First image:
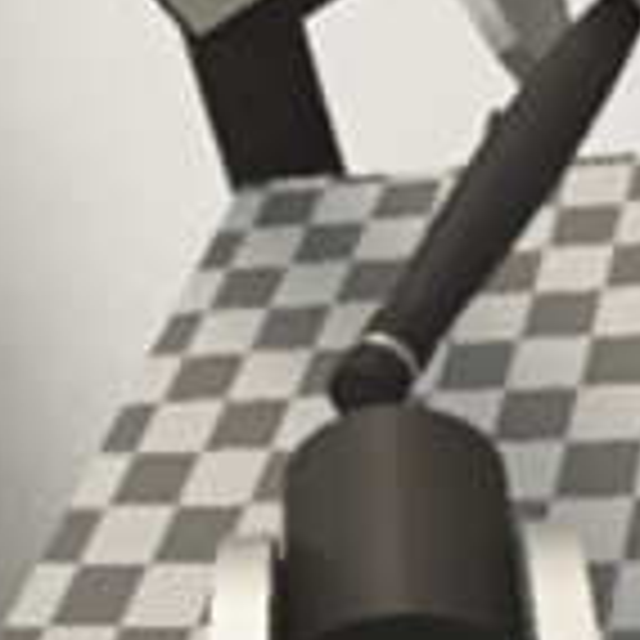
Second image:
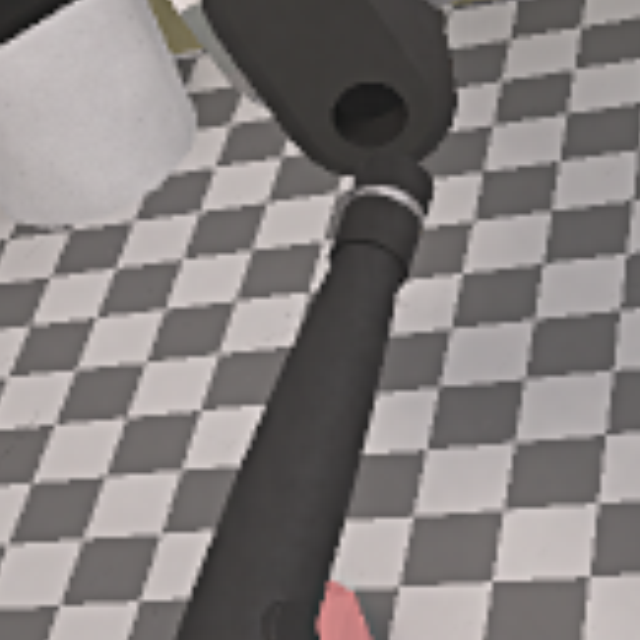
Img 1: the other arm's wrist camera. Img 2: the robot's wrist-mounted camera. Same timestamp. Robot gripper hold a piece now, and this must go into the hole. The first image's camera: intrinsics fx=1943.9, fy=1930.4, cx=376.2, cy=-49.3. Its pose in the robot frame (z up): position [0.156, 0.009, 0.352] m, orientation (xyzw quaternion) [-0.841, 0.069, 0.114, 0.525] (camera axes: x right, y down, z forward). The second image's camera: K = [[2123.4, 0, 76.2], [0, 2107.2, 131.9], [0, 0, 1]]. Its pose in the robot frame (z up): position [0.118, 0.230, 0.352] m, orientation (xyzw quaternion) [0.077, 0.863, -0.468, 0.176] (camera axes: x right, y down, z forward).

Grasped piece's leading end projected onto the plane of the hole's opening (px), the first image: [365, 569]
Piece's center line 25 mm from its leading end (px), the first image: [487, 210]
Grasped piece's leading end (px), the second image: [396, 179]
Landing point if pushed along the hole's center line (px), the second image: [385, 86]
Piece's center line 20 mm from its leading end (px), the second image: [318, 414]

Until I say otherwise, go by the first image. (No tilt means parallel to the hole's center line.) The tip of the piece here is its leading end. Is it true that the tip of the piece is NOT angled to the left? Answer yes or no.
no

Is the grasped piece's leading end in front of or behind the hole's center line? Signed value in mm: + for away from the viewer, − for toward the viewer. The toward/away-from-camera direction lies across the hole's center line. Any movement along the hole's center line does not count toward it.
-1

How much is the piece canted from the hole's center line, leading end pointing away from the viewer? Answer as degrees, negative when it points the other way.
-8

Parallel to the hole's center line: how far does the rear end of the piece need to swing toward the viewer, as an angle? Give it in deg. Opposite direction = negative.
+8
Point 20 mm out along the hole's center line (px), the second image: [384, 253]
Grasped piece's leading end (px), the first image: [360, 399]
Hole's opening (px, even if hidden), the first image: [401, 583]
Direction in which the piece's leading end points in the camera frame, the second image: [0.33, -0.70, 0.63]
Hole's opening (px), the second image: [369, 115]
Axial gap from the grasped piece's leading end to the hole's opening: 14 mm
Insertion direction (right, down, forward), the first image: [0.03, 0.54, -0.84]

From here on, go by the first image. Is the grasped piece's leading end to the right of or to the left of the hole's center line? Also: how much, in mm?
2 mm left

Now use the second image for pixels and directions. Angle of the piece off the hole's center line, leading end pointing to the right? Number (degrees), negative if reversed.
+18

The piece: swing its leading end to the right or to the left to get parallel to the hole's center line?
Left
